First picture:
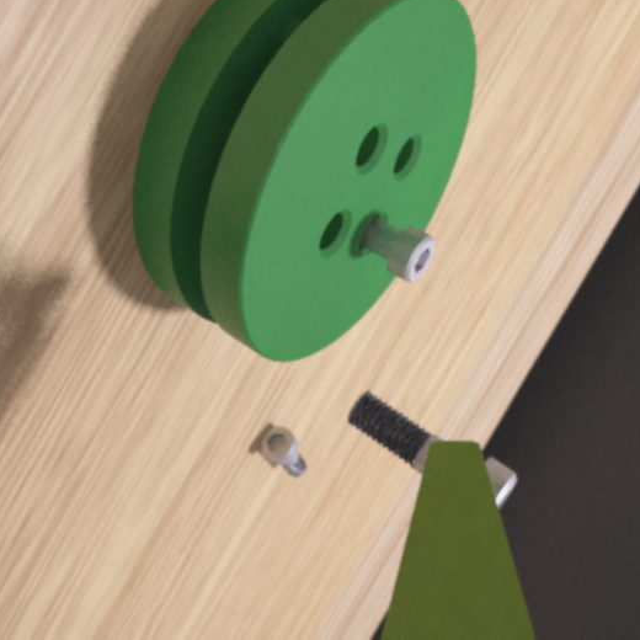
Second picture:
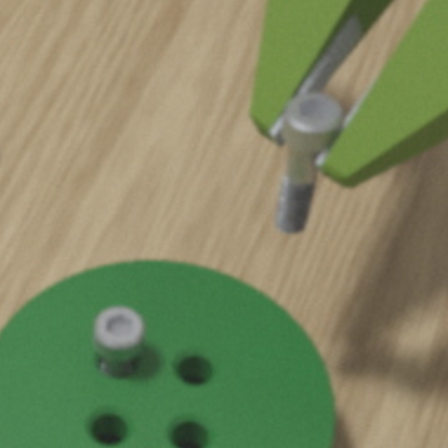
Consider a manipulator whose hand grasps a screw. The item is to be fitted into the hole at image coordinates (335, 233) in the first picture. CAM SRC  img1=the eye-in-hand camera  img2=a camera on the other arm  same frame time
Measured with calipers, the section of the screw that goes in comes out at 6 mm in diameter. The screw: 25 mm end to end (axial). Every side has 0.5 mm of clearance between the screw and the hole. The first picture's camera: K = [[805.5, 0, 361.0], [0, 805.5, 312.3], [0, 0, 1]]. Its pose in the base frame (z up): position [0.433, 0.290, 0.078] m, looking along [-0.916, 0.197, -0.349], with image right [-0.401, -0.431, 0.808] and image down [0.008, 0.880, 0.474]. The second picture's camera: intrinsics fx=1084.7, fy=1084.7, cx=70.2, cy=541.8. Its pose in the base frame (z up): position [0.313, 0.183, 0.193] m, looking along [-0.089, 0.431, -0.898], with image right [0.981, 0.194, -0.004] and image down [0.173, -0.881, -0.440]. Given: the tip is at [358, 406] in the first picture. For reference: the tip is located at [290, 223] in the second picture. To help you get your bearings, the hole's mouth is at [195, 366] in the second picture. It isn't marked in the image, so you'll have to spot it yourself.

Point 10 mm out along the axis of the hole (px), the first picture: [385, 261]
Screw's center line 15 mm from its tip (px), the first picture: [442, 464]
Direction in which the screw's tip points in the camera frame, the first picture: [-0.80, -0.51, 0.31]
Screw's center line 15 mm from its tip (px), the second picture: [304, 157]
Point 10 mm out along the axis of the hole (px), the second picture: [201, 334]
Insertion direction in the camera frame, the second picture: [0.00, 0.44, 0.90]
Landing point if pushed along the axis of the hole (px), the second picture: [271, 298]
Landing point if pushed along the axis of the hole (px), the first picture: [250, 337]
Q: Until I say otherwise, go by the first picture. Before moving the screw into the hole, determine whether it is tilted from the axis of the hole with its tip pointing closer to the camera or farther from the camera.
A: Closer
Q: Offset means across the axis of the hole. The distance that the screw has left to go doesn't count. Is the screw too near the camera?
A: Yes
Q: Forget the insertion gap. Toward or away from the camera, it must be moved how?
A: Away from the camera
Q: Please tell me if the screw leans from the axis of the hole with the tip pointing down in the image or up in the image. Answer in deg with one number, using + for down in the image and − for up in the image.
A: -2
